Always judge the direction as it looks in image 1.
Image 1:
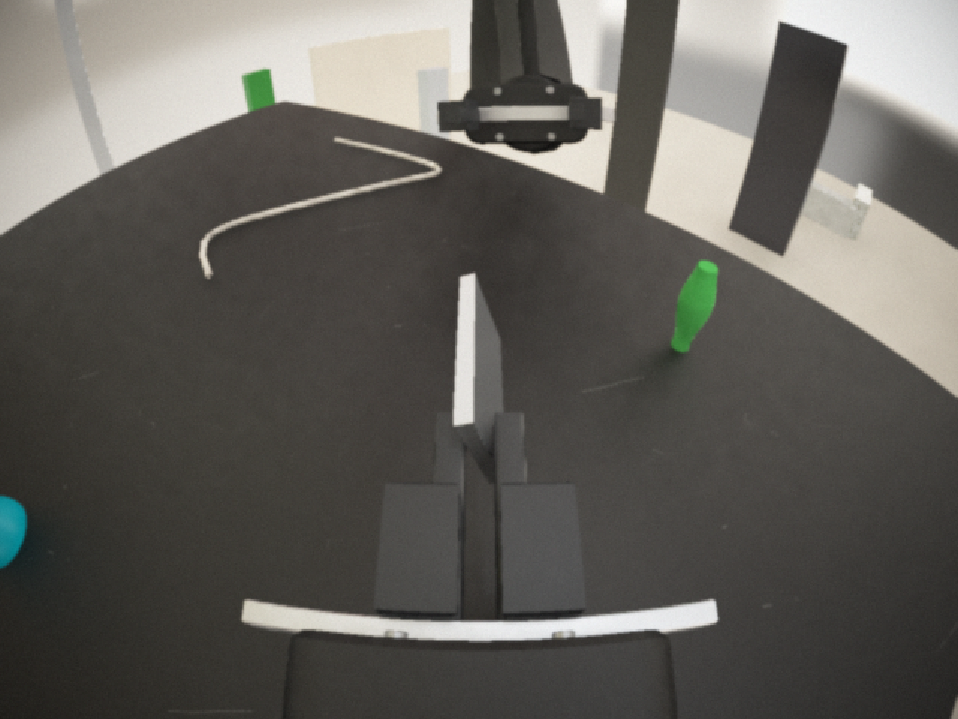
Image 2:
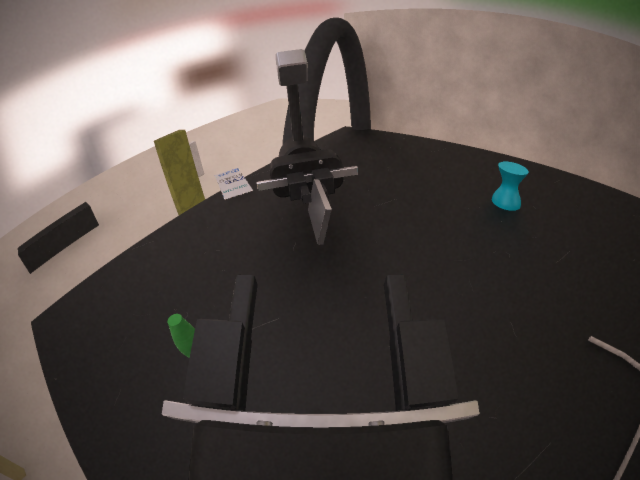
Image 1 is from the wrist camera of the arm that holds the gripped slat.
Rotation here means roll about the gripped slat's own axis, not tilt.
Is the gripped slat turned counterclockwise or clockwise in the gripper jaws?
counterclockwise

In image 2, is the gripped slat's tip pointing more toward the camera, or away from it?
toward
